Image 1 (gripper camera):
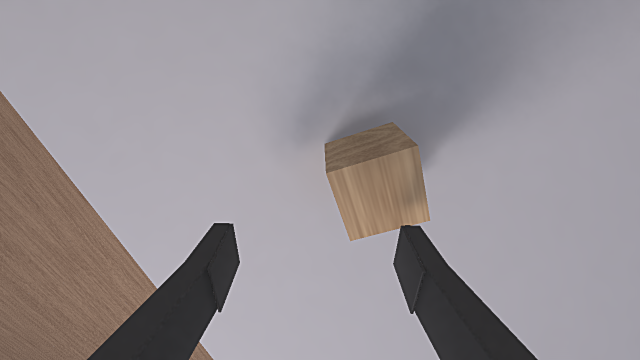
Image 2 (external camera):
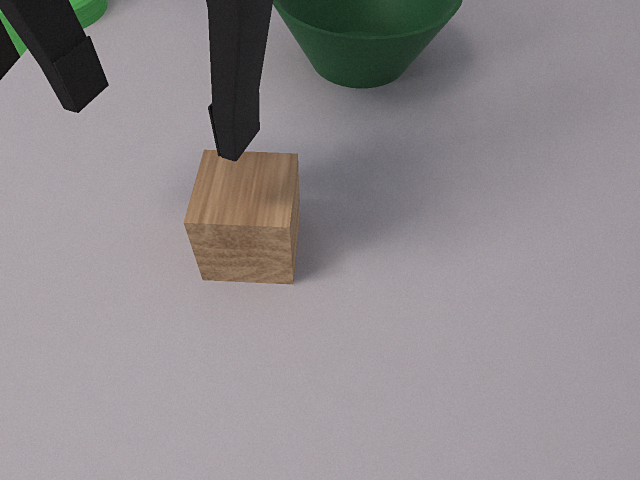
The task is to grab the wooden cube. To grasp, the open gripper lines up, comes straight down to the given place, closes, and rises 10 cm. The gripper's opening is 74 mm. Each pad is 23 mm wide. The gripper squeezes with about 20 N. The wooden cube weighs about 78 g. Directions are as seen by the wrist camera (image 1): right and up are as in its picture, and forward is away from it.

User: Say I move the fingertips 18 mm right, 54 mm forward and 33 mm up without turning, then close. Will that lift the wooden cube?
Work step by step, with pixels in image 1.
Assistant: Open fingertips: (290, 174) and (399, 176)
Their height above the table: 23 mm
Way in: a finger hits the wooden cube at (418, 179).
Answer: No

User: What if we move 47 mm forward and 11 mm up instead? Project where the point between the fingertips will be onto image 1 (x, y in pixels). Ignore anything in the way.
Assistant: (317, 208)

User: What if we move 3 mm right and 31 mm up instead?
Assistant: (322, 176)

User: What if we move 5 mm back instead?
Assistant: (316, 247)

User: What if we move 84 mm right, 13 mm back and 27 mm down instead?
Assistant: (520, 317)
